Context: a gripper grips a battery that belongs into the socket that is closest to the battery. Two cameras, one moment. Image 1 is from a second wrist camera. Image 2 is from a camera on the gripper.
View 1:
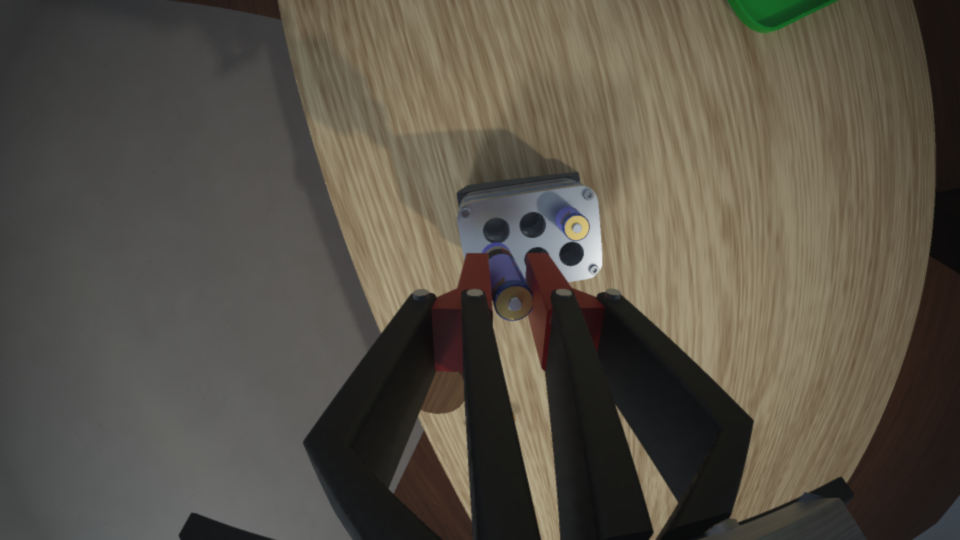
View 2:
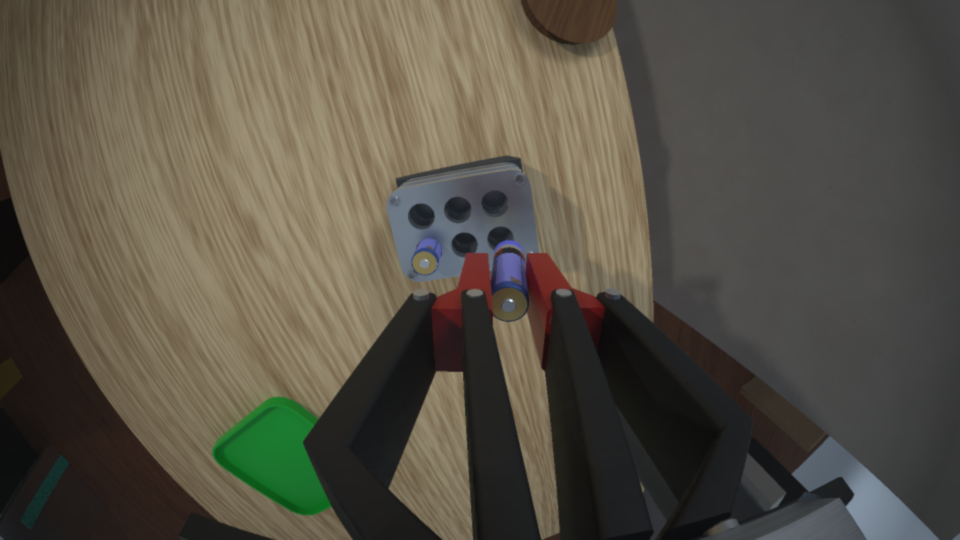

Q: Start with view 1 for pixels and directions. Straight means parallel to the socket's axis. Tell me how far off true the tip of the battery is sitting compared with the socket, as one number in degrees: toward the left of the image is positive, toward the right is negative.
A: 5°
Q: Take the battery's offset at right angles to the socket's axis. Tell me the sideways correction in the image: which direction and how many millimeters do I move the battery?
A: Right, 3 mm
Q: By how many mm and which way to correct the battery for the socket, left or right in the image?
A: 3 mm right
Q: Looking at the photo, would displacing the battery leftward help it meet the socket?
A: No
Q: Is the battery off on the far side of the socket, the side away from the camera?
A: Yes
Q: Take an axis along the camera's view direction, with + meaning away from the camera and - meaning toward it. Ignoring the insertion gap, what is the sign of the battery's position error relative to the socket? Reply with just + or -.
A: +
